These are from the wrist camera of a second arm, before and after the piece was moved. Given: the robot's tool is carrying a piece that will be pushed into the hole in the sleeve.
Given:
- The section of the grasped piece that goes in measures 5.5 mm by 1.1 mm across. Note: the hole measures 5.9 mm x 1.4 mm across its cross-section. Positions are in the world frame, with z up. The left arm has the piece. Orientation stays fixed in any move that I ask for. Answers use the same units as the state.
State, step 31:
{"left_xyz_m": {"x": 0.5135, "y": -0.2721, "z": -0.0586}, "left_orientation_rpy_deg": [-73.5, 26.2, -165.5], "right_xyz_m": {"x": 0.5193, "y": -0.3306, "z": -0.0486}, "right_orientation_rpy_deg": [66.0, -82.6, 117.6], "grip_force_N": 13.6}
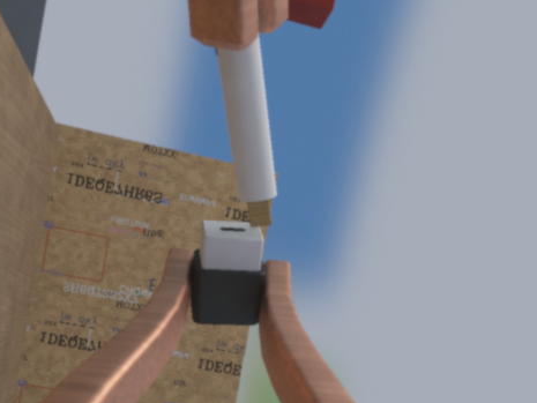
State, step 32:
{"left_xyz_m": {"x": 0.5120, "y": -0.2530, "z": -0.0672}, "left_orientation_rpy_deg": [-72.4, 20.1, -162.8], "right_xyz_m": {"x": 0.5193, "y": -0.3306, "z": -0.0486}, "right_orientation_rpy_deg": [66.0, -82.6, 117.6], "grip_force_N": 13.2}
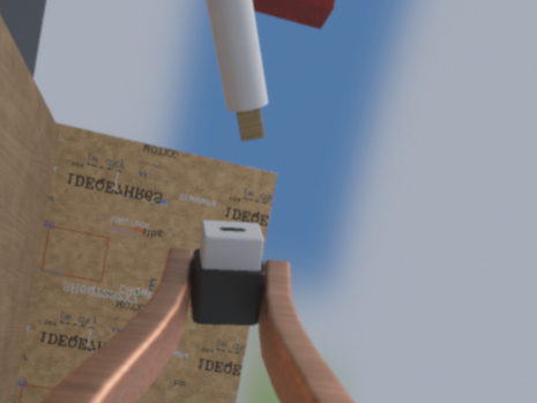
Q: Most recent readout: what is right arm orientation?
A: [66.0, -82.6, 117.6]
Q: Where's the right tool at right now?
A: {"x": 0.5193, "y": -0.3306, "z": -0.0486}
